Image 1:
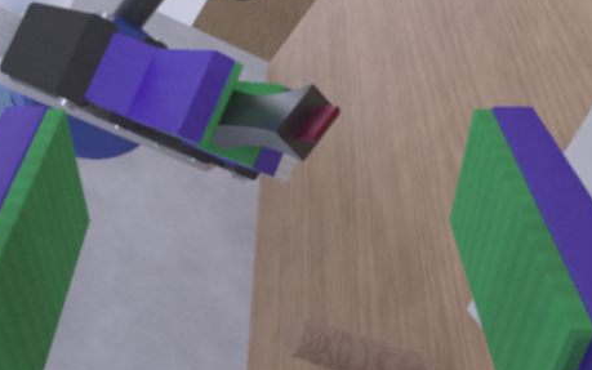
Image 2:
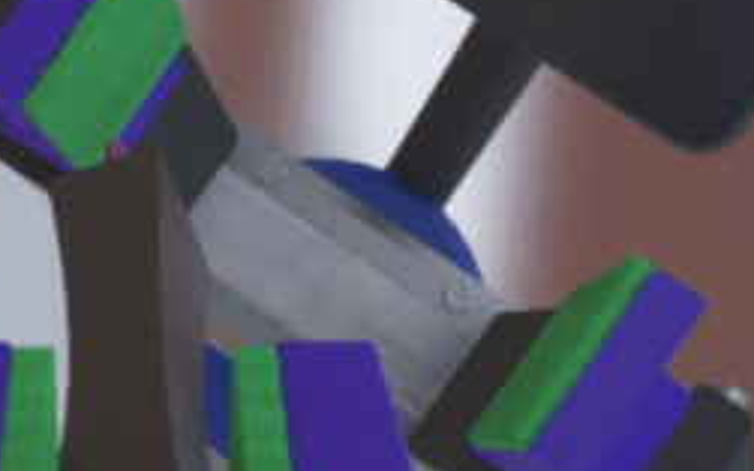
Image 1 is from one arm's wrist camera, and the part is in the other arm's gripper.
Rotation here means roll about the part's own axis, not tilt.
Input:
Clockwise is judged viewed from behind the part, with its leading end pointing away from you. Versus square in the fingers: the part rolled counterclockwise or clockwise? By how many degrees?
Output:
19° counterclockwise

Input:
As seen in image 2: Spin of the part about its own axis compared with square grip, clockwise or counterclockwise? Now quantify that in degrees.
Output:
19° counterclockwise

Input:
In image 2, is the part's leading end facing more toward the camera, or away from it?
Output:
away

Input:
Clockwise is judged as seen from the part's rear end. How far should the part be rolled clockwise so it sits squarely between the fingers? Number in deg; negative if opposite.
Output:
19

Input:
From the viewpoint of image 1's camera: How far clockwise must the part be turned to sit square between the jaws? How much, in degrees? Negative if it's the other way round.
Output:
-19
